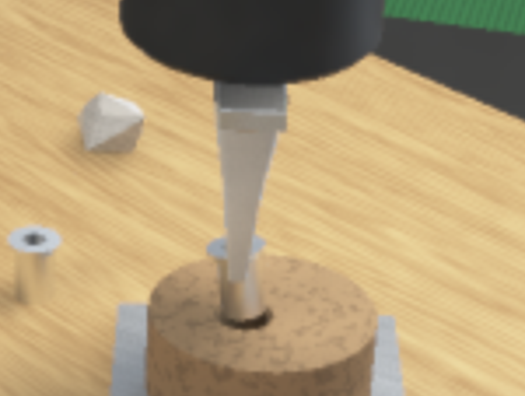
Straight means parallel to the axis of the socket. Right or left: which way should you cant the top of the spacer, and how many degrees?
Right, 10 degrees
